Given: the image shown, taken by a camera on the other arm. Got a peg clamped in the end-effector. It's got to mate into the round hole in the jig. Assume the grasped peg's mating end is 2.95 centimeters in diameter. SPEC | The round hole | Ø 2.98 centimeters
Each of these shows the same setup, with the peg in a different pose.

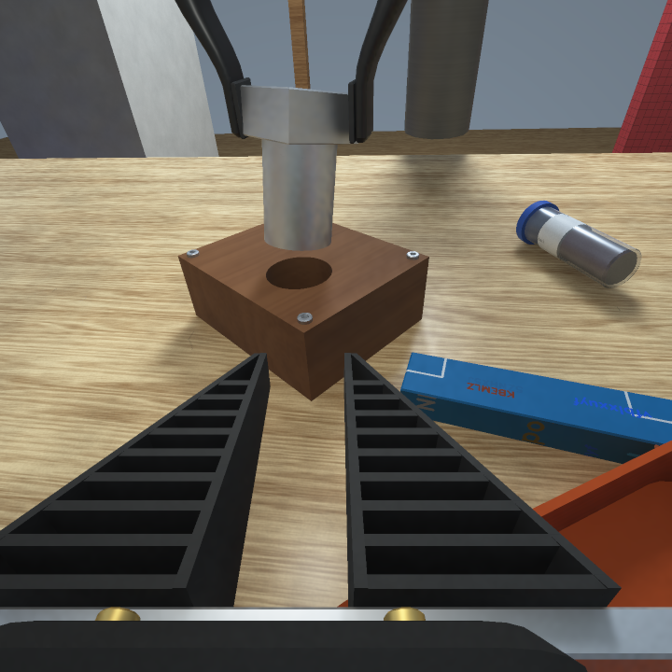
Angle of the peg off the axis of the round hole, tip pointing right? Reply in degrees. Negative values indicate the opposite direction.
-7
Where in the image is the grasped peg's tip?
(298, 239)
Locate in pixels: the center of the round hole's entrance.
(299, 272)
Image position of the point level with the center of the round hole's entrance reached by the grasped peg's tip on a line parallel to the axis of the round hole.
(300, 264)
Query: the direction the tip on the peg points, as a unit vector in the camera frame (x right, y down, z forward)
[-0.07, 0.86, 0.51]
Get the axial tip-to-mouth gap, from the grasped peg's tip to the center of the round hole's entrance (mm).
12 mm

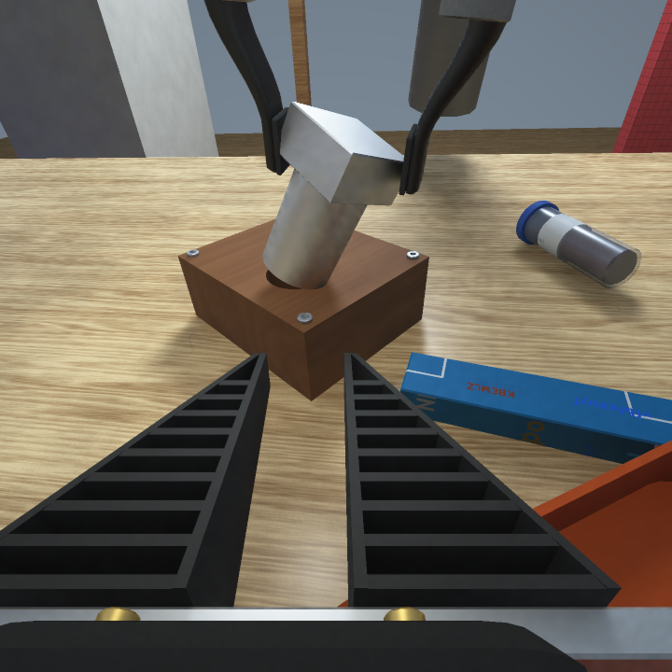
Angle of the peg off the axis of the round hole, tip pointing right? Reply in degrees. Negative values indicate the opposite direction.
-25
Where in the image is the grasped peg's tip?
(296, 266)
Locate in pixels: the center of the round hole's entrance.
(299, 272)
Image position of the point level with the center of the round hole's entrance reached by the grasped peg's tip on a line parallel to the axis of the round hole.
(298, 280)
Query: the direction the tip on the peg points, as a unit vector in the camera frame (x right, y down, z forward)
[-0.41, 0.68, 0.61]
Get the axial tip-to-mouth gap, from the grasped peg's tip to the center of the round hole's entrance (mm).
7 mm

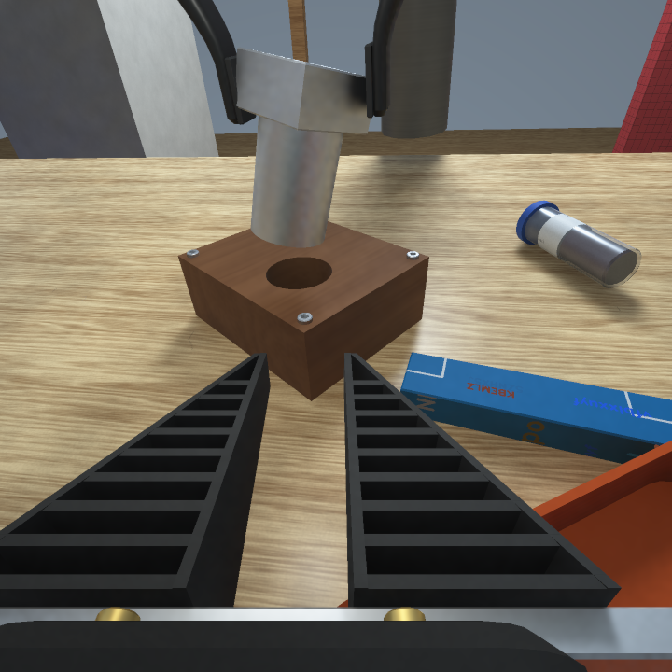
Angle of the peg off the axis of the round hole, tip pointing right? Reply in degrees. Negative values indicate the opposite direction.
-13
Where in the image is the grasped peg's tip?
(288, 232)
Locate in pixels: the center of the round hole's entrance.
(299, 272)
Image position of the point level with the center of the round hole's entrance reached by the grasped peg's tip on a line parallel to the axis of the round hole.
(293, 280)
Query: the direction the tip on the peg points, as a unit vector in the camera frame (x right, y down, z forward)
[-0.19, 0.81, 0.55]
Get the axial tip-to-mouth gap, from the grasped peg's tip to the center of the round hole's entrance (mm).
22 mm

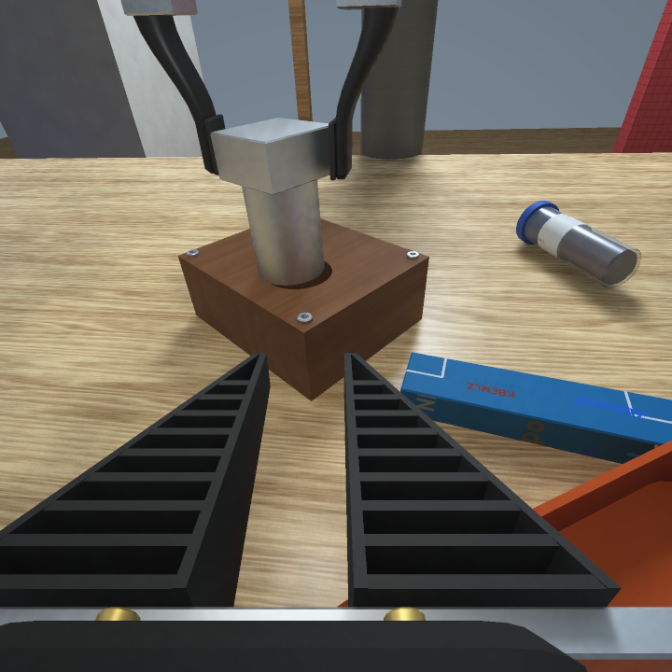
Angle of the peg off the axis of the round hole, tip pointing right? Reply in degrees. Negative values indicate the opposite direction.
1
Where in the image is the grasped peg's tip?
(291, 268)
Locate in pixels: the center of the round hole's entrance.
(299, 272)
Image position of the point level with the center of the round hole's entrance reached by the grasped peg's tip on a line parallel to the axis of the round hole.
(291, 271)
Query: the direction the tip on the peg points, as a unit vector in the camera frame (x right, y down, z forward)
[0.05, 0.79, 0.61]
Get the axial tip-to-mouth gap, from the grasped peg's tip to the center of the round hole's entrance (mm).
1 mm

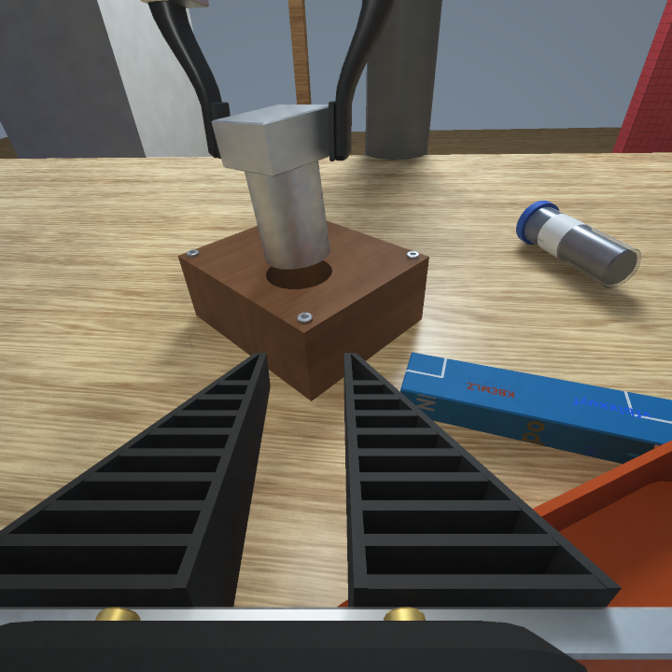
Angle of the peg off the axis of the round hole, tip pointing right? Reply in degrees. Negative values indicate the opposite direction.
4
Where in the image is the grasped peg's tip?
(297, 253)
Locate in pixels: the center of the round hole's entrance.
(299, 272)
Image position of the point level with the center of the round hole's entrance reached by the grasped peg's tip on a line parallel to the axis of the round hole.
(299, 264)
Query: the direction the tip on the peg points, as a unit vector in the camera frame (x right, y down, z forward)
[0.11, 0.79, 0.60]
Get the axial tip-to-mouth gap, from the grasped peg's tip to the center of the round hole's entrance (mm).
5 mm

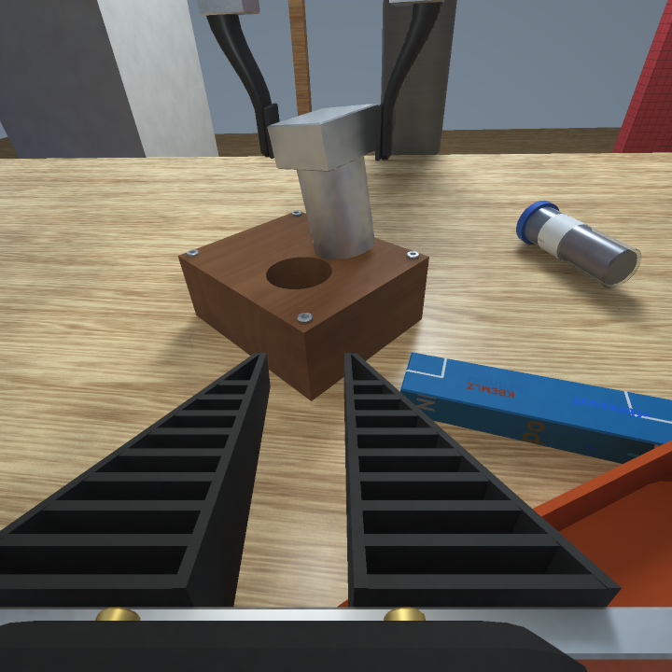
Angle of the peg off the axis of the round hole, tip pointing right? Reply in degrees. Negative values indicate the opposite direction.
8
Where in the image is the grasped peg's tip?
(344, 245)
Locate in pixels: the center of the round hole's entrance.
(299, 272)
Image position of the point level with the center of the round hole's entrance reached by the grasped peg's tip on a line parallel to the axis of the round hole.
(344, 250)
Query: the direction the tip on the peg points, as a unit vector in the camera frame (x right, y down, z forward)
[0.18, 0.80, 0.58]
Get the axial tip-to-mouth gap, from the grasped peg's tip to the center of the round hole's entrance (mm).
2 mm

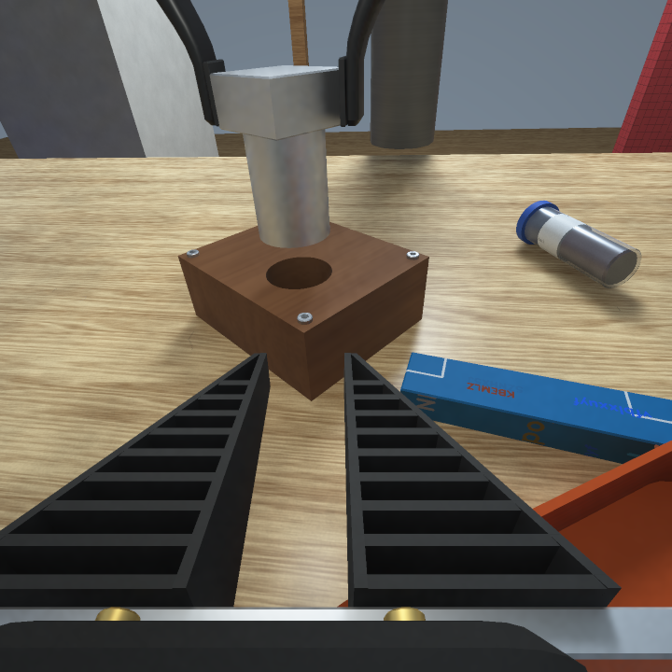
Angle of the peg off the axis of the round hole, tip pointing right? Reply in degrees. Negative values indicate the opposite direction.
0
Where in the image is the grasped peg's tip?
(294, 232)
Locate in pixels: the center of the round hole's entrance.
(299, 272)
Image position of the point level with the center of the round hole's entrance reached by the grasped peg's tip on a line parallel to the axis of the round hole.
(299, 272)
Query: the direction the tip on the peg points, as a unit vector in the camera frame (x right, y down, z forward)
[0.04, 0.79, 0.61]
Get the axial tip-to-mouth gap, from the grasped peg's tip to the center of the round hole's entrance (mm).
19 mm

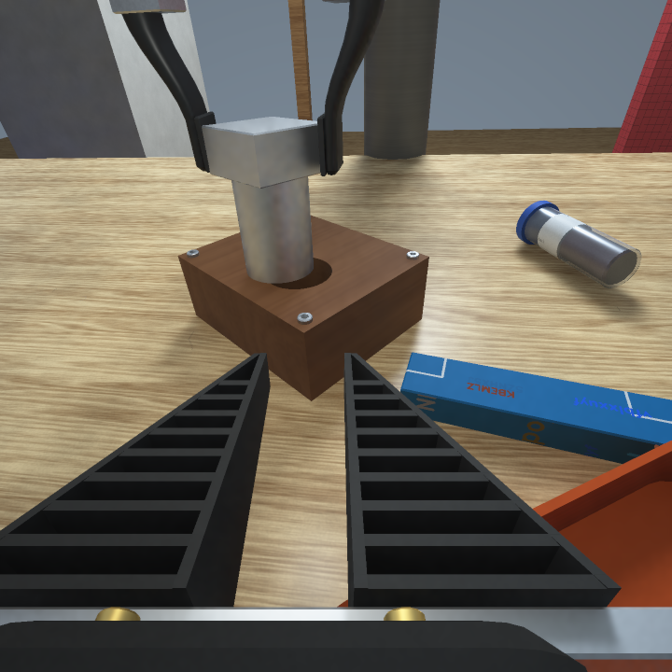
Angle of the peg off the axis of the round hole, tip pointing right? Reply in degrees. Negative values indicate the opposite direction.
-1
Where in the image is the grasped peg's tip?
(280, 267)
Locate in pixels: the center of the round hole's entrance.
(299, 272)
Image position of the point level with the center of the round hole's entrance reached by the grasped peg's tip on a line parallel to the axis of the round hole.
(281, 273)
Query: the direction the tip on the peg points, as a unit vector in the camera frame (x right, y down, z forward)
[0.03, 0.82, 0.57]
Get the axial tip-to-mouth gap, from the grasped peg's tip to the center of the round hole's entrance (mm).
3 mm
